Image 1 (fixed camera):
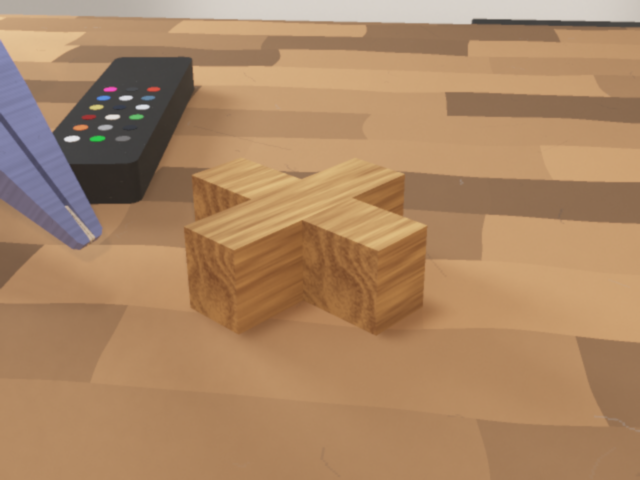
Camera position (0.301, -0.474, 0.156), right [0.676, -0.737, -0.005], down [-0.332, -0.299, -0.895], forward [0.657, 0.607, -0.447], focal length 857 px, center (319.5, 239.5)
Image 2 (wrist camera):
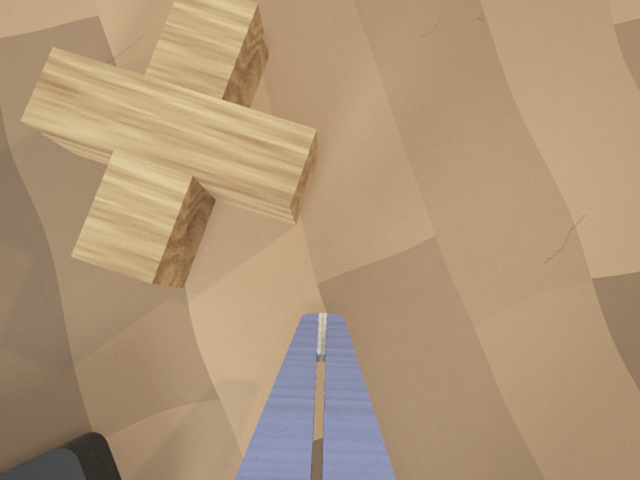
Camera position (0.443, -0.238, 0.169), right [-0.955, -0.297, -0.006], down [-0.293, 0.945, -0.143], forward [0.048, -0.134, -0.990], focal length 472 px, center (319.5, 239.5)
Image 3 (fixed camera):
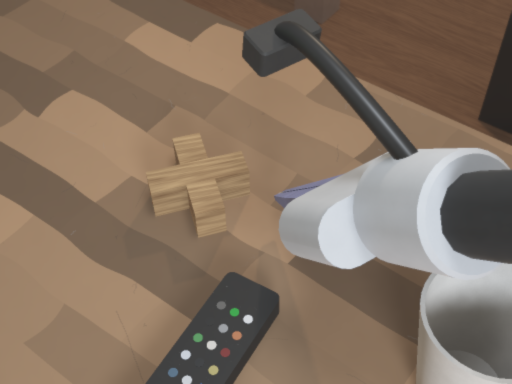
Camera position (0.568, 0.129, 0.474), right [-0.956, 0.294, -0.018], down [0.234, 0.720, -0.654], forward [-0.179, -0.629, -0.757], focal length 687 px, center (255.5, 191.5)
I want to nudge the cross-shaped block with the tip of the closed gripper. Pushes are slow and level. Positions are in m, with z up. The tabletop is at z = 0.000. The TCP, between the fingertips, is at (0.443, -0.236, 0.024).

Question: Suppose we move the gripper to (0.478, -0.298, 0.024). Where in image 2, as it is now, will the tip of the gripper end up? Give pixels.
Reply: (275, 97)

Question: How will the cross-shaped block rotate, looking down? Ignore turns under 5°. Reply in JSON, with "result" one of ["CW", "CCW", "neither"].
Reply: {"result": "CCW"}

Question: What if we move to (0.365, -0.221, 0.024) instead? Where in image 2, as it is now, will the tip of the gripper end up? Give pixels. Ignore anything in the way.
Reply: (559, 446)

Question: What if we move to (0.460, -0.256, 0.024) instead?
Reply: (289, 235)
